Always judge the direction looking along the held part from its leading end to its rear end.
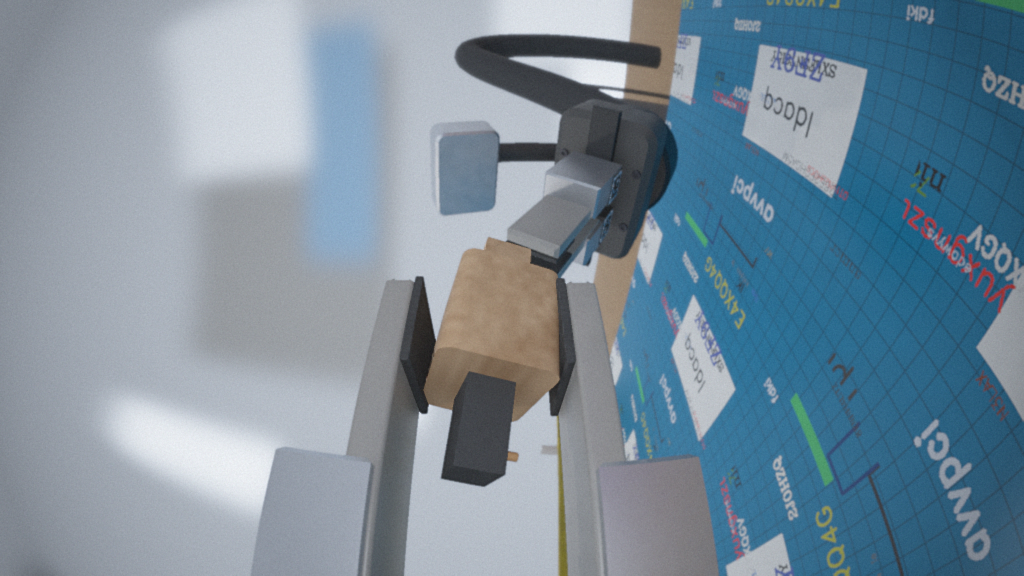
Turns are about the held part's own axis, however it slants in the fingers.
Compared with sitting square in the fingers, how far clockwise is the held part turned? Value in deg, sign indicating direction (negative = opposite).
-16

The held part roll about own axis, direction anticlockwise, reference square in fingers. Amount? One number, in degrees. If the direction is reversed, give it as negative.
+16
